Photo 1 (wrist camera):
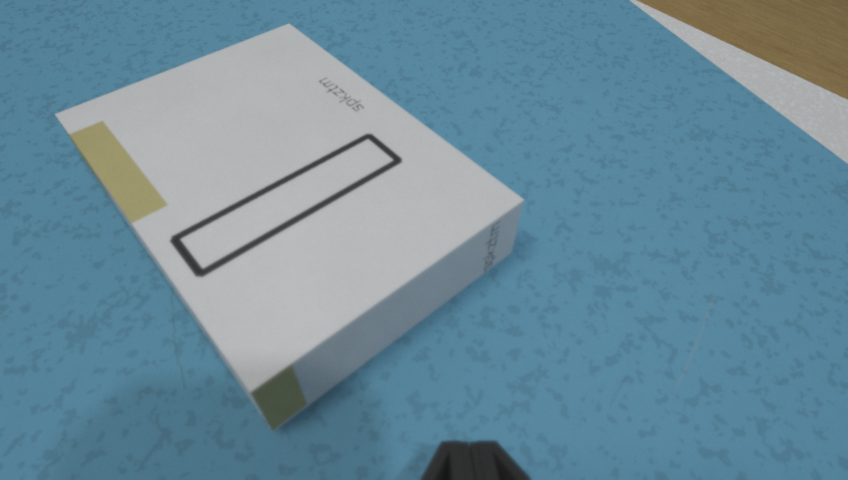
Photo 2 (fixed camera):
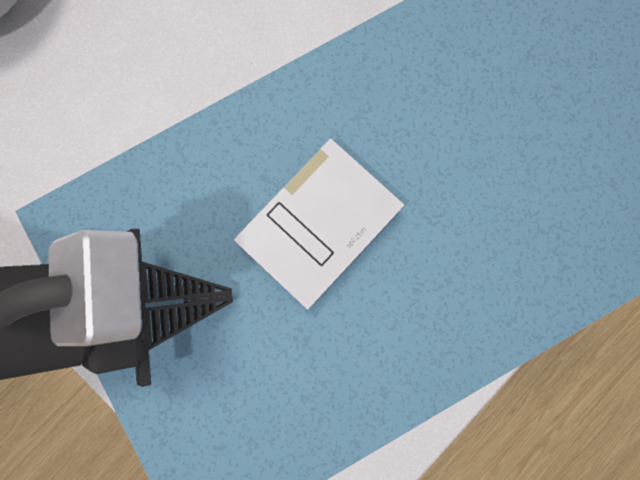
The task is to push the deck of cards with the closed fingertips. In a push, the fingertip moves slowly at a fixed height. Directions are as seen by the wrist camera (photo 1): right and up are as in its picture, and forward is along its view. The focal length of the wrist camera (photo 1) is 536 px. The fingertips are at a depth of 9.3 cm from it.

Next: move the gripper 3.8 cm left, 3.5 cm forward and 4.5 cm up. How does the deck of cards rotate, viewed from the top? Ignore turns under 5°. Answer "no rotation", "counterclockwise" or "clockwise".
no rotation
